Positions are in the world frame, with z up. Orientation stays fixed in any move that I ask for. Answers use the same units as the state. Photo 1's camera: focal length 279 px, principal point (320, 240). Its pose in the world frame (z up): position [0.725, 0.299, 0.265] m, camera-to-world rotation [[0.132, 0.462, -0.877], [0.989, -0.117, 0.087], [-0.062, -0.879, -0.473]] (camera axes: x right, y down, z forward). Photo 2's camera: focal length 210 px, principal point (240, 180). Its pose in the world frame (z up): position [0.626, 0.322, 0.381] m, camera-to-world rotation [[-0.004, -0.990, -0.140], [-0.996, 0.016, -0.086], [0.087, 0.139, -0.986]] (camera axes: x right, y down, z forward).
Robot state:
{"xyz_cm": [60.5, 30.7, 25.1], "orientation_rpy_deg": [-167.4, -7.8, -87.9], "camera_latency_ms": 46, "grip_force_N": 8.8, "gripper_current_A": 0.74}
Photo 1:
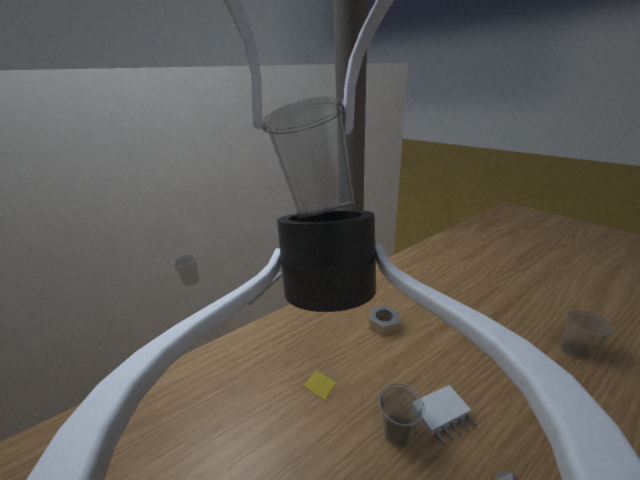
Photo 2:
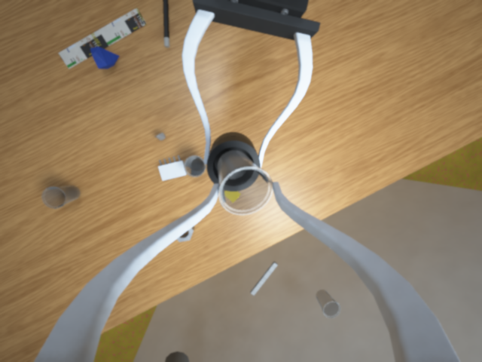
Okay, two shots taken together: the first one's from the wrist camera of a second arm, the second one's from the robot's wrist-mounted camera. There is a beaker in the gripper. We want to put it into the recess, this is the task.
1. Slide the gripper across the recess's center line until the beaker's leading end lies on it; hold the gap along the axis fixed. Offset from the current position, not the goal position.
[-0.2, 0.0, -0.1]
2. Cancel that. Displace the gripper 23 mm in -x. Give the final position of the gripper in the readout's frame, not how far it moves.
[58.2, 30.7, 25.1]
